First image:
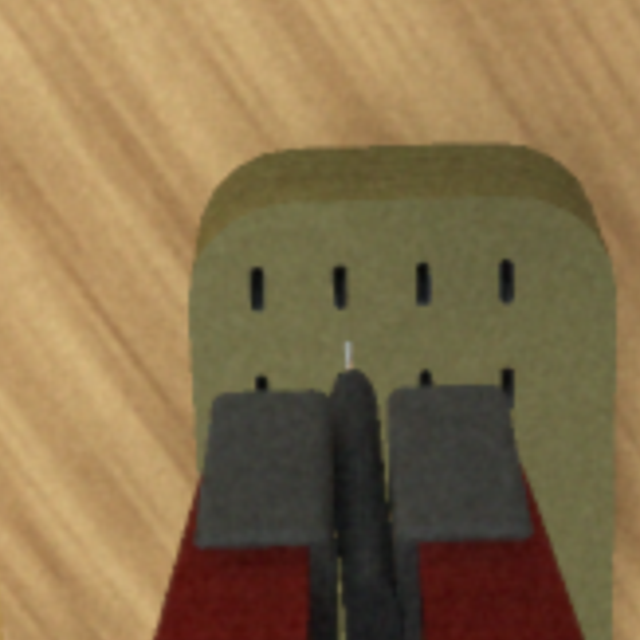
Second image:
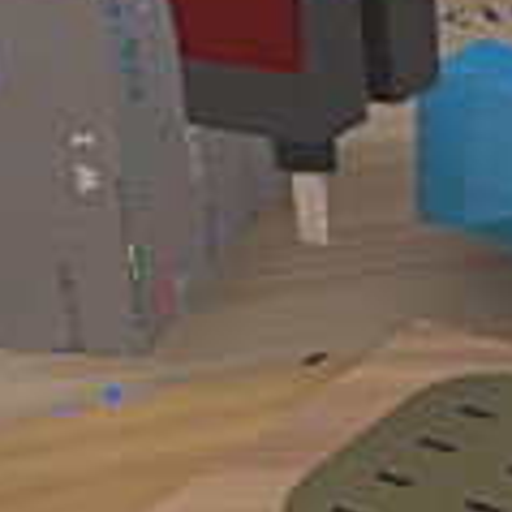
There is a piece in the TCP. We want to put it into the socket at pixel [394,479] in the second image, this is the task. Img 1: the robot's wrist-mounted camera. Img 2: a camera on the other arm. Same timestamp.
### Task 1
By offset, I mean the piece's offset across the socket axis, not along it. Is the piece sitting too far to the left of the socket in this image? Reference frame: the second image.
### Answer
Yes

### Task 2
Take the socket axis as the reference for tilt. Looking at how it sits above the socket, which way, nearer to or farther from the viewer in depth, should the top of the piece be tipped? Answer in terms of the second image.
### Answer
Toward the viewer

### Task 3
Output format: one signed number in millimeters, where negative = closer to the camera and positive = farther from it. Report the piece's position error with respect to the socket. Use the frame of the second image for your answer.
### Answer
6.6
